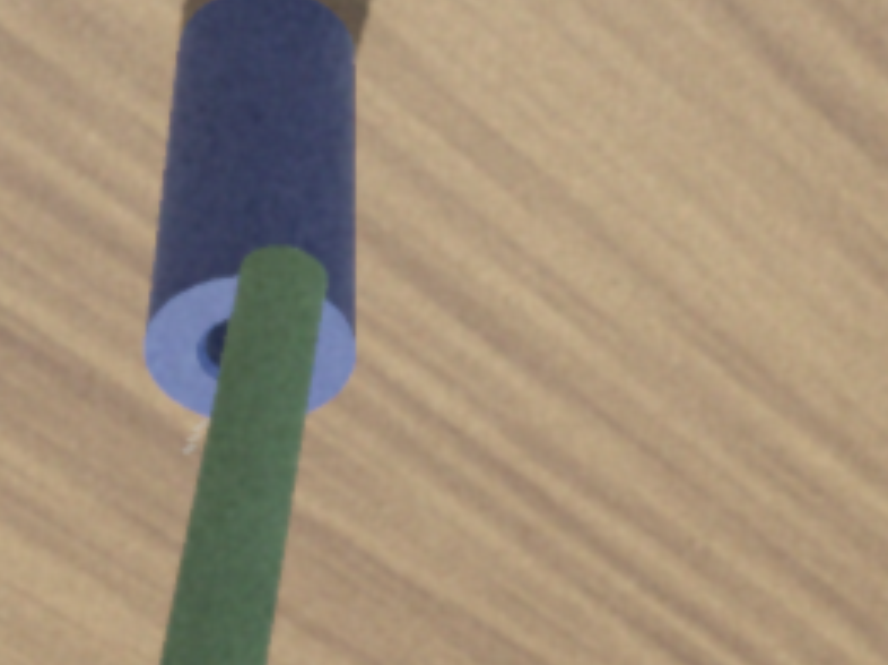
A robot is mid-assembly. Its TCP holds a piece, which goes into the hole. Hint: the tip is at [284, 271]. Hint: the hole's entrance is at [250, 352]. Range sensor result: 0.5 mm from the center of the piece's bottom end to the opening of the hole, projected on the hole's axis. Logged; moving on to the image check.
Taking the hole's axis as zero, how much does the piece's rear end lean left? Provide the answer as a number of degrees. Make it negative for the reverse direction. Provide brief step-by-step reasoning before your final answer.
Tip at [284, 271]
20 mm back along its center line: [236, 535]
If it were straight, that would be at [275, 527]
The difference has a component of 38.2 px left
At about 17.27 px/mm, that's 38.2 / 17.27 = 2.2 mm
Its rear end leans asin(2.2 / 20) = 6° that way, so its tip points right
Answer: +6
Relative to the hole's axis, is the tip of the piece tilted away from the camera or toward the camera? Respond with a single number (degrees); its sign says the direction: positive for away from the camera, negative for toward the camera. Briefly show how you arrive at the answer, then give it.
Tip at [284, 271]
20 mm back along its center line: [236, 535]
If it were straight, that would be at [275, 527]
The difference has a component of 11.4 px away from the camera
At about 11.12 px/mm, that's 11.4 / 11.12 = 1.0 mm
Its rear end leans asin(1.0 / 20) = 3° that way, so its tip points toward the camera
Answer: -3
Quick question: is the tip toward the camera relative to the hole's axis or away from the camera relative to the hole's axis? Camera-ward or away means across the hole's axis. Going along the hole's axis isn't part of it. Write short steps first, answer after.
Tip at [284, 271], hole at [250, 352]
Gap along the axis ≈ 0.5 mm
Pushed straight in, it lands at [284, 266]
Its miss has a component of 87.3 px toward the camera
Scale that way ≈ 10.41 px/mm
Offset = 87.3 / 10.41 = 8.4 mm
Answer: toward
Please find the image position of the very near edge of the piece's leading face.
[285, 246]
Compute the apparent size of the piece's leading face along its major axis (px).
74 px
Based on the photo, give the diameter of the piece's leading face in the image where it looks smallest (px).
50 px
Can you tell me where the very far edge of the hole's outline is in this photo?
[248, 384]
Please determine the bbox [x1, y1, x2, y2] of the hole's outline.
[204, 320, 296, 384]
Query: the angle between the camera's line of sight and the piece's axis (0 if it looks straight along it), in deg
49 degrees
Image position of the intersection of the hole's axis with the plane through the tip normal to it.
[249, 357]
